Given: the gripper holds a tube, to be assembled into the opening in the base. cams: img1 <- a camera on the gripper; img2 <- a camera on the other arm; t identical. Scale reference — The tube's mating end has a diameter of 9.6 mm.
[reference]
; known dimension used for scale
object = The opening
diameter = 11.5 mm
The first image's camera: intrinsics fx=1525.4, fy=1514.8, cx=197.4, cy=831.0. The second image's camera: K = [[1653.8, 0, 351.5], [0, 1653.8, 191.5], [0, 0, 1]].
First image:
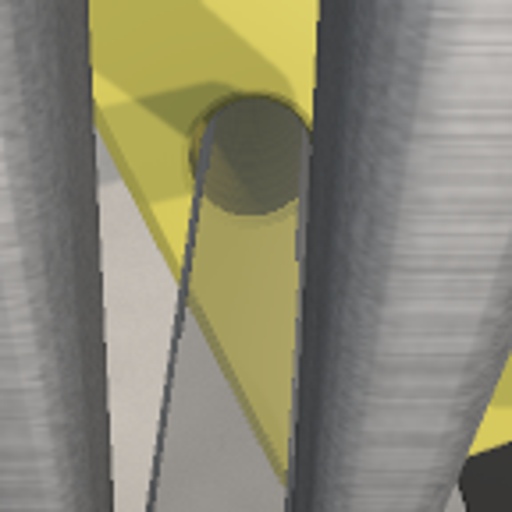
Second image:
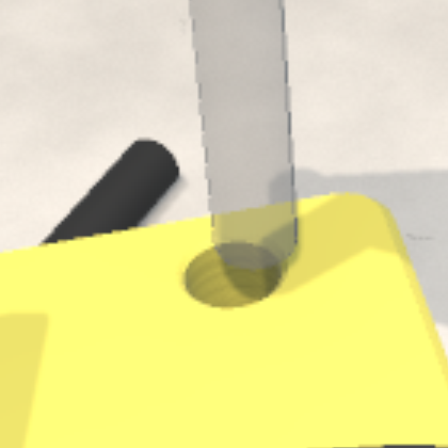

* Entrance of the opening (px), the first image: (251, 161)
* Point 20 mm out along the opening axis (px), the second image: (216, 133)
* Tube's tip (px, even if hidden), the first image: (255, 148)
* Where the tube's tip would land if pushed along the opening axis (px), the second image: (259, 273)
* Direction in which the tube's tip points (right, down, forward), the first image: [0.07, -0.77, 0.63]
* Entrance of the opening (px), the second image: (232, 269)
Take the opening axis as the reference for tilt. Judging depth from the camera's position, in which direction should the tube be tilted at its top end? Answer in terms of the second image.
Toward the camera's position
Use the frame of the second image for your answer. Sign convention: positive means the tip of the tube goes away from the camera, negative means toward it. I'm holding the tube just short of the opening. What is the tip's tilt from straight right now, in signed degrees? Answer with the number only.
-4
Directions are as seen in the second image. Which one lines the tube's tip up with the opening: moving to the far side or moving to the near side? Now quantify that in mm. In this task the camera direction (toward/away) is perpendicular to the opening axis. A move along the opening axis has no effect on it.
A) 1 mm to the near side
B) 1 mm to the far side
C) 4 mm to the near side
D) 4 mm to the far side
B
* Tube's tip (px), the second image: (256, 246)
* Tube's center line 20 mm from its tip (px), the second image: (244, 98)
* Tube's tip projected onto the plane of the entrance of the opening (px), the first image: (254, 125)
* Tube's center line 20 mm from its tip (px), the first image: (243, 271)
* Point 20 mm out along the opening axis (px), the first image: (256, 279)
